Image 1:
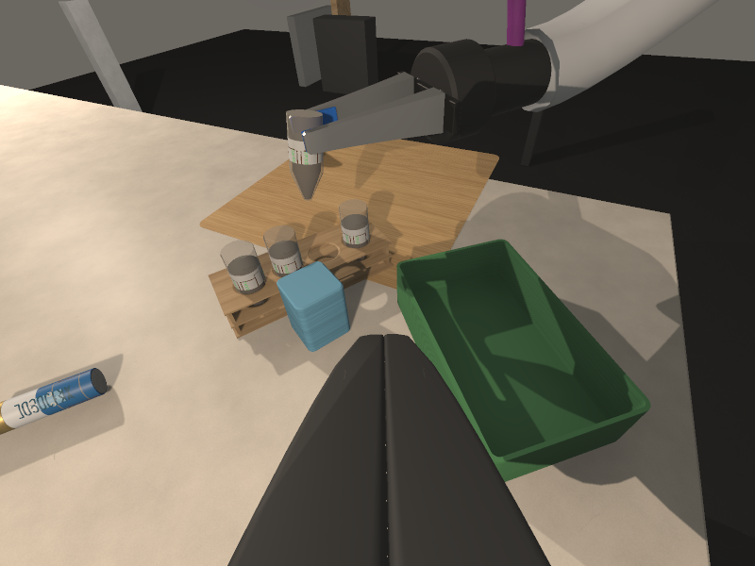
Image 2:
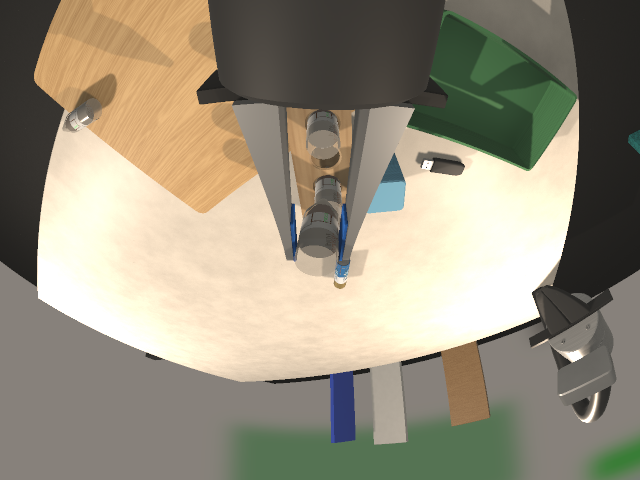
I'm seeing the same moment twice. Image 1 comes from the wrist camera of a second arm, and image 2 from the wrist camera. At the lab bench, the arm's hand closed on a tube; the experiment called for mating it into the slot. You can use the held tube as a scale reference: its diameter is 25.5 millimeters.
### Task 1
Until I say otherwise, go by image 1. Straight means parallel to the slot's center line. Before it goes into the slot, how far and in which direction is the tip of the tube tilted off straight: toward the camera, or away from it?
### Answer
7° toward the camera
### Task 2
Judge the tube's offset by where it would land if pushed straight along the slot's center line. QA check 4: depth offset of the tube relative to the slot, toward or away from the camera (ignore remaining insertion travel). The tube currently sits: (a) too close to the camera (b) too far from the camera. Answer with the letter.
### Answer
b
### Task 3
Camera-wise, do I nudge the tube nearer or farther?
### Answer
nearer
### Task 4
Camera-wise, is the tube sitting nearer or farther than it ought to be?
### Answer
farther
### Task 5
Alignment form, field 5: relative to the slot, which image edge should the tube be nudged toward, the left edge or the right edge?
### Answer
Right edge
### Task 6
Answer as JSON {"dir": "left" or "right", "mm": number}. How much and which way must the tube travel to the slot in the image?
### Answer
{"dir": "right", "mm": 4.3}
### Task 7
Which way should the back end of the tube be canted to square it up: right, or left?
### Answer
It should be canted left.
